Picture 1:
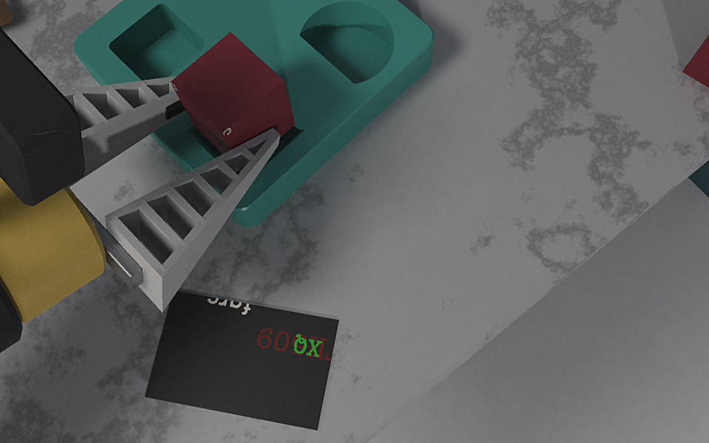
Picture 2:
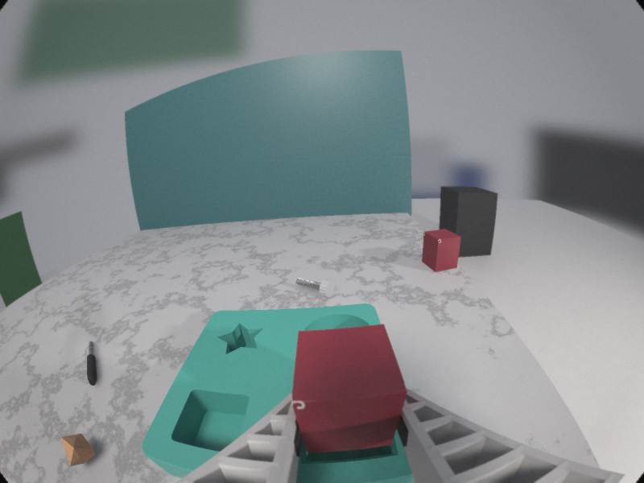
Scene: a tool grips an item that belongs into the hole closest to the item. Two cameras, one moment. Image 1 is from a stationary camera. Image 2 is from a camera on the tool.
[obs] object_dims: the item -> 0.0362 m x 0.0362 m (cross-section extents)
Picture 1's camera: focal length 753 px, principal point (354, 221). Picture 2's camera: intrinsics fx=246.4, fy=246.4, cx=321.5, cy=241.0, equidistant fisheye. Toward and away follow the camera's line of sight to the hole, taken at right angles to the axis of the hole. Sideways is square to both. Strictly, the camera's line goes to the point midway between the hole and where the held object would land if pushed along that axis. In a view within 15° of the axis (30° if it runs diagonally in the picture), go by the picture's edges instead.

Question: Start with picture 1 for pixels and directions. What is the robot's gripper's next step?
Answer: It's lined up and straight, so slide it straight in.
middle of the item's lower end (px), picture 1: (244, 124)
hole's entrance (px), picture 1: (245, 130)
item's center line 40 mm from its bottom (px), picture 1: (228, 85)
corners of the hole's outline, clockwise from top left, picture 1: (191, 130), (248, 81), (300, 129), (242, 180)
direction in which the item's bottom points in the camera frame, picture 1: [0.04, 0.33, 0.94]
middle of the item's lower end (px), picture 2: (346, 417)
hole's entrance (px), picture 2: (346, 423)
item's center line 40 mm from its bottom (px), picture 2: (345, 365)
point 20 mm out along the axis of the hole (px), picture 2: (346, 403)
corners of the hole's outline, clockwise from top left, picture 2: (307, 395), (379, 389), (393, 451), (305, 459)
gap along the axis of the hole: 5.7 mm
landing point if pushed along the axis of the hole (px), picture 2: (346, 423)
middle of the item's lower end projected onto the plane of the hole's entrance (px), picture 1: (246, 129)
